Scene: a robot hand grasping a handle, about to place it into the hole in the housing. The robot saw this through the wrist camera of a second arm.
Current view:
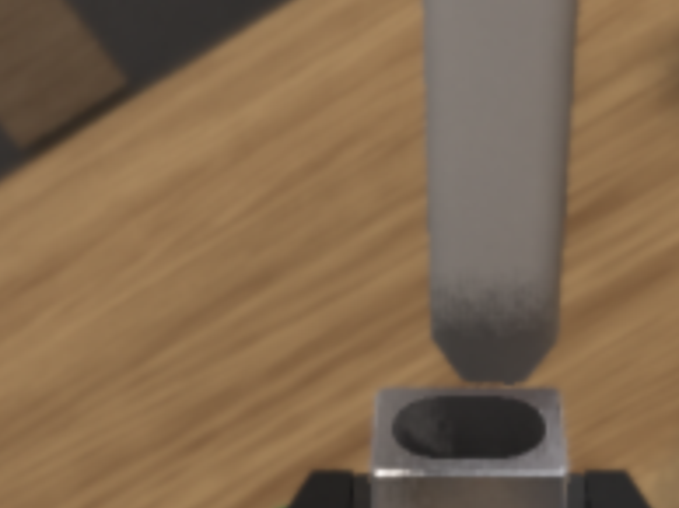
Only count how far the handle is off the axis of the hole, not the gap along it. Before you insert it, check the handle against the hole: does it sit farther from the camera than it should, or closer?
Farther

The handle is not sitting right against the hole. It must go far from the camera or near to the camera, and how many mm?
Near to the camera, by 1.5 mm.

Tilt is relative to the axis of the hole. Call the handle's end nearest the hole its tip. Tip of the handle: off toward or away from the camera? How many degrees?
Away, 3.2°

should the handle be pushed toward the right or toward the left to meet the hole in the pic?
toward the left
